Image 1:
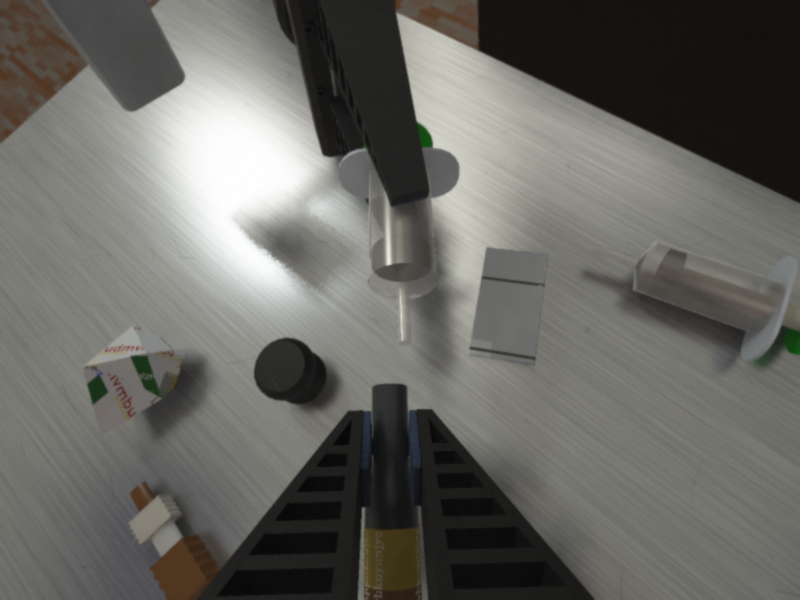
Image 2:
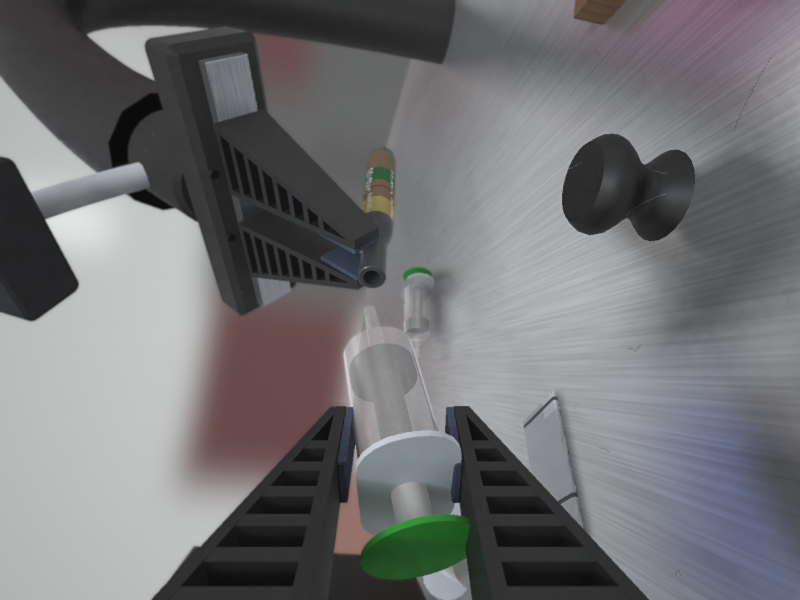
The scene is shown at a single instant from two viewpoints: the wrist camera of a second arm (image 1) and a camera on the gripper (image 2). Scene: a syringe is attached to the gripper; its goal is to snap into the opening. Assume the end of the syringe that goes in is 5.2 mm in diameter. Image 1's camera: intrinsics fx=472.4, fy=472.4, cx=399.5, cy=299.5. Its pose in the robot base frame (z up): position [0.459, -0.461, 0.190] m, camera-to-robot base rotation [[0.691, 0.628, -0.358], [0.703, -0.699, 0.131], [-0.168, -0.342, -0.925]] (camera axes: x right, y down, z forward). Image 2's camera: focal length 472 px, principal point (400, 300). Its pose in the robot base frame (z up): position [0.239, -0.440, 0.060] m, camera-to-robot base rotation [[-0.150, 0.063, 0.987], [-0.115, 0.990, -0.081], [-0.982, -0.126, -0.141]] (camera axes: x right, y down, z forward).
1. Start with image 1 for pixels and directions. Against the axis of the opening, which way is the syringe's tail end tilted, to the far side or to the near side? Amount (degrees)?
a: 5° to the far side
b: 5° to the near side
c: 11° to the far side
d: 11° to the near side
c
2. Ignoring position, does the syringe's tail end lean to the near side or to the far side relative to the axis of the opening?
far side
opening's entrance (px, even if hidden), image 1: (389, 385)
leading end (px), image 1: (404, 343)
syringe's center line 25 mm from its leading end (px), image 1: (402, 276)
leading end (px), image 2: (369, 309)
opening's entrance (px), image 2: (371, 277)
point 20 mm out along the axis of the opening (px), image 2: (369, 311)
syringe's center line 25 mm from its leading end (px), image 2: (379, 357)
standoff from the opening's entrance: 13.3 mm
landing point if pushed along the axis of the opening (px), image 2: (371, 287)
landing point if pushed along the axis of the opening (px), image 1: (405, 385)
